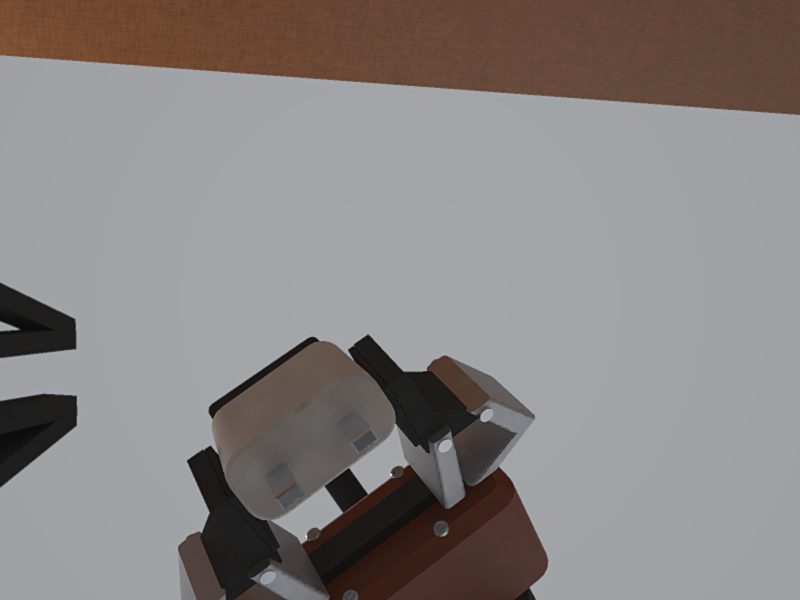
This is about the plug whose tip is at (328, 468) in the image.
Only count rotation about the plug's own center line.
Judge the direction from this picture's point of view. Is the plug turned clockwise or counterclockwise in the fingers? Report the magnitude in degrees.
counterclockwise, 1°
